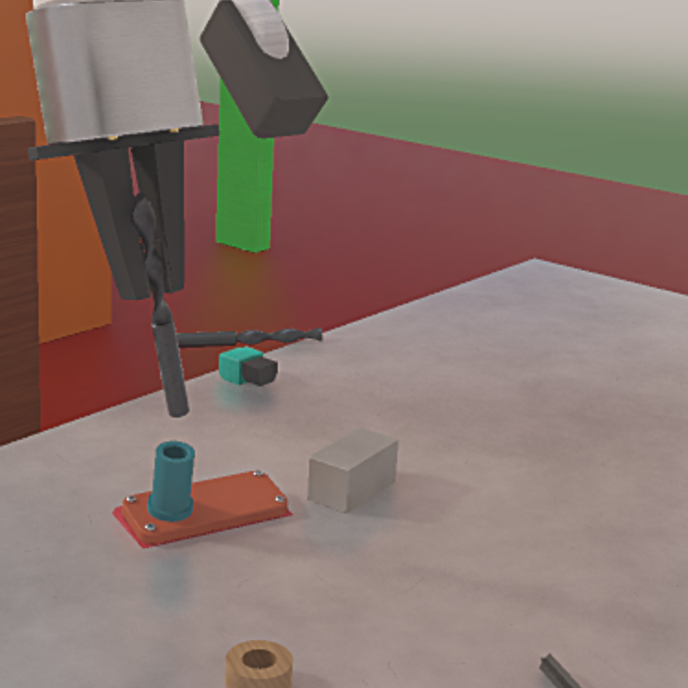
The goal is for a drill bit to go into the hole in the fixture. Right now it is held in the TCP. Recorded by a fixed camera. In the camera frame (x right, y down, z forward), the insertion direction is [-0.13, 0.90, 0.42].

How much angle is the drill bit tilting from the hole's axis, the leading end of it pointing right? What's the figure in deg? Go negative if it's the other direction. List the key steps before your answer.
Leading end at (179, 413)
50 mm back along its center line: (164, 330)
If it were straight, that would be at (187, 327)
The difference has a component of 22.8 px left
At about 2.01 px/mm, that's 22.8 / 2.01 = 11.3 mm
Its tail end leans asin(11.3 / 50) = 13° that way, so its leading end points right
Final answer: 13

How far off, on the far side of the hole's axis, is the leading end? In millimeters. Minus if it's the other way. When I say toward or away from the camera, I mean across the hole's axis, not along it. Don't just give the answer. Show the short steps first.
Leading end at (179, 413), hole at (175, 451)
Gap along the axis ≈ 25.2 mm
Pushed straight in, it lands at (175, 454)
Its miss has a component of 2.6 px towards the camera
Scale that way ≈ 1.04 px/mm
Offset = 2.6 / 1.04 = 2.5 mm
Final answer: -2.5

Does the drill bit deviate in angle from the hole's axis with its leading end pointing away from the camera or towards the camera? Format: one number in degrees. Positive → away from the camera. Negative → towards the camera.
3
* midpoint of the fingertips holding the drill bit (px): (153, 295)
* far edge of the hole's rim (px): (175, 444)
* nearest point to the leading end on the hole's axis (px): (179, 410)
